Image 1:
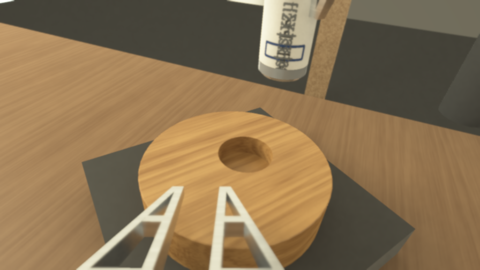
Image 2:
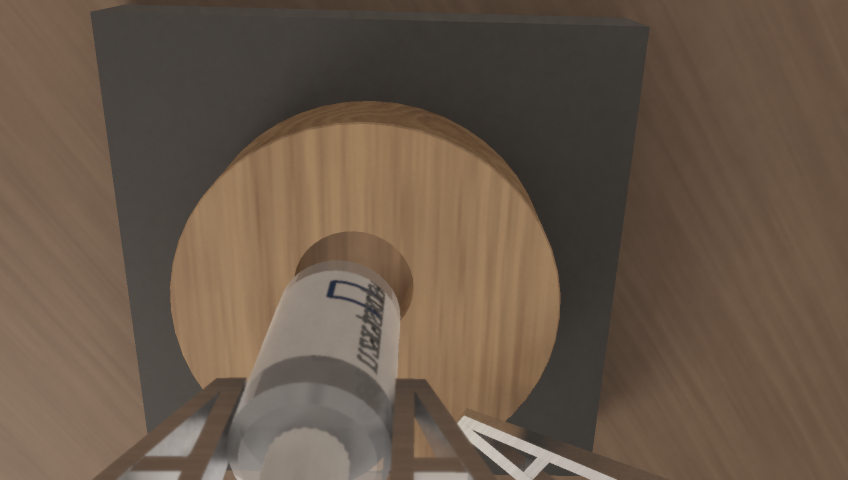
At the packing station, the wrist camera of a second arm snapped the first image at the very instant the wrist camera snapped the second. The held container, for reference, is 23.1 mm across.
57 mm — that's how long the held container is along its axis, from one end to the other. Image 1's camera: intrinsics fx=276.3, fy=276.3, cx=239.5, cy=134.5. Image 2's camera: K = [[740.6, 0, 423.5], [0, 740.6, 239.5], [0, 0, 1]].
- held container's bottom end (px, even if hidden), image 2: (340, 310)
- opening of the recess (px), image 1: (245, 153)
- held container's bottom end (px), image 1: (281, 73)
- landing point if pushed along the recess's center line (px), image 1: (270, 145)
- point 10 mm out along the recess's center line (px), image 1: (246, 139)
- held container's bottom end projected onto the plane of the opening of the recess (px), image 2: (358, 226)
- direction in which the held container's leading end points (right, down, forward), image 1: [-0.05, 0.80, 0.60]

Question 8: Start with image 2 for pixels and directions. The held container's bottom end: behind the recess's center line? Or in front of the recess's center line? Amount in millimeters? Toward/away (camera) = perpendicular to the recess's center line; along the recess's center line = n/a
in front, 16.8 mm

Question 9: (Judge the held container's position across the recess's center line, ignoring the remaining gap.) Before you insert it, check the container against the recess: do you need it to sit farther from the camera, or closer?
Farther
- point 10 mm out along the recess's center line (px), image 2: (350, 304)
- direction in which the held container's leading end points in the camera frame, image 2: [0.00, -0.37, 0.93]
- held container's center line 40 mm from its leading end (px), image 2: (312, 440)
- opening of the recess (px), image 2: (353, 287)

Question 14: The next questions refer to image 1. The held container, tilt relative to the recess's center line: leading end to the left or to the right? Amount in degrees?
0°
